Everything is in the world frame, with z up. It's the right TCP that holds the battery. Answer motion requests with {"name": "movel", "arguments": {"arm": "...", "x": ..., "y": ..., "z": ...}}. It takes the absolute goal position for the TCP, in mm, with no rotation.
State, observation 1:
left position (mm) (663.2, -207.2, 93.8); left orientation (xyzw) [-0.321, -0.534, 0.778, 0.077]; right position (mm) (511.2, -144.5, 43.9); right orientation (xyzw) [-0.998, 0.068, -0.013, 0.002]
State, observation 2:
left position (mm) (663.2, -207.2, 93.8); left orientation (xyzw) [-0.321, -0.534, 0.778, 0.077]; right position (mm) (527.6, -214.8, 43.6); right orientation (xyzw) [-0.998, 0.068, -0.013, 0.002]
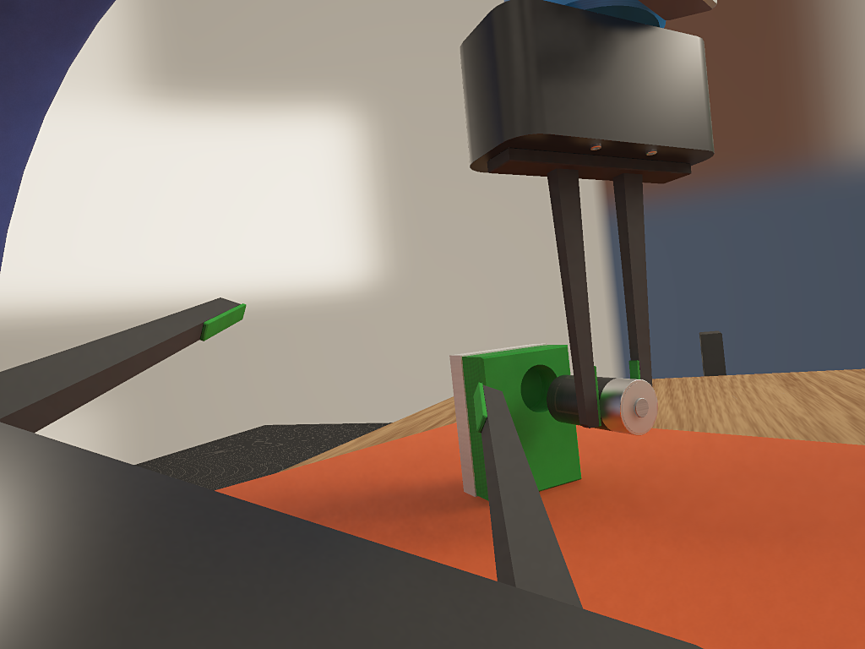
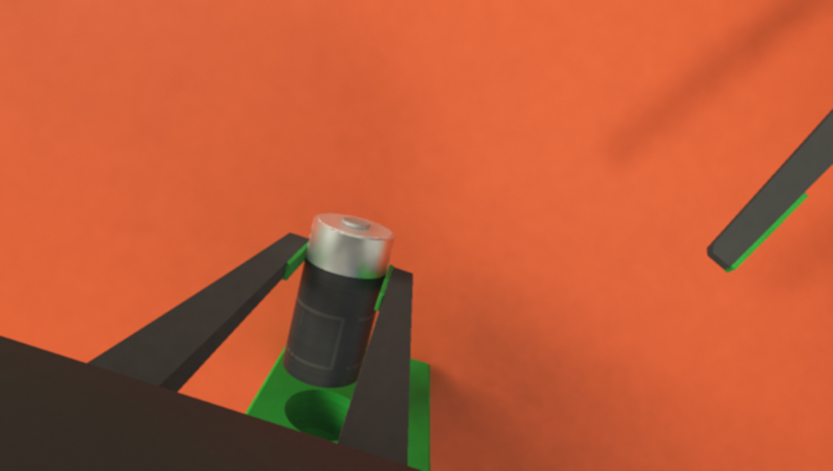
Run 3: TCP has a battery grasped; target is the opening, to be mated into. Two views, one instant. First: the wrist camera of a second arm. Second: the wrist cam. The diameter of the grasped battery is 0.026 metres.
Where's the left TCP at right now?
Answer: (663.2, -207.2, 93.8)
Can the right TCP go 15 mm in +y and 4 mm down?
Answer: {"name": "movel", "arguments": {"arm": "right", "x": 527.6, "y": -199.8, "z": 39.6}}
